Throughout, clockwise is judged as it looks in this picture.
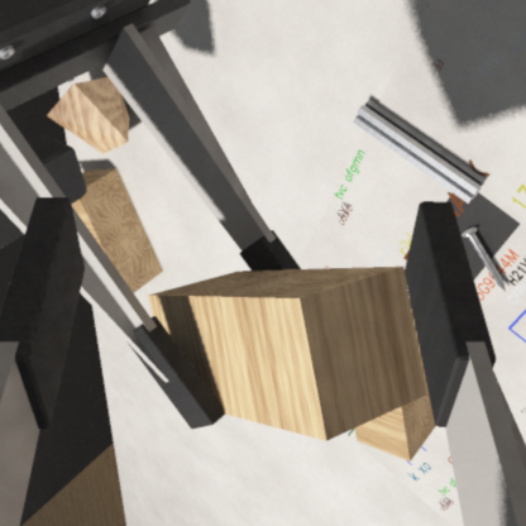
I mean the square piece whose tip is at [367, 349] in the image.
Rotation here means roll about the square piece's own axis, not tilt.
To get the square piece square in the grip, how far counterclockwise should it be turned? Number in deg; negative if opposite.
19.4
